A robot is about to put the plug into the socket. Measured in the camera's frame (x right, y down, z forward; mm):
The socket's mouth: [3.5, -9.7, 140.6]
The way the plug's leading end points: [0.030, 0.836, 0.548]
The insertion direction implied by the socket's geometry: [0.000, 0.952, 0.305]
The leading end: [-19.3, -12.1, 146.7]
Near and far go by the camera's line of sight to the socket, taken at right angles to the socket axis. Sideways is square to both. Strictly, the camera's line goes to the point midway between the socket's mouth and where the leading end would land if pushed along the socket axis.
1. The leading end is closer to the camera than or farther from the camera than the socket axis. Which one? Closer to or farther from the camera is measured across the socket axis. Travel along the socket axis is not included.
Farther

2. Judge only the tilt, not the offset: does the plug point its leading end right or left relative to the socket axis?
Right

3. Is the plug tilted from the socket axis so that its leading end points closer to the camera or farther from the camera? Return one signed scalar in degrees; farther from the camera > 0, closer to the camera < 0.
+15

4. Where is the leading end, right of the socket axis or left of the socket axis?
Left
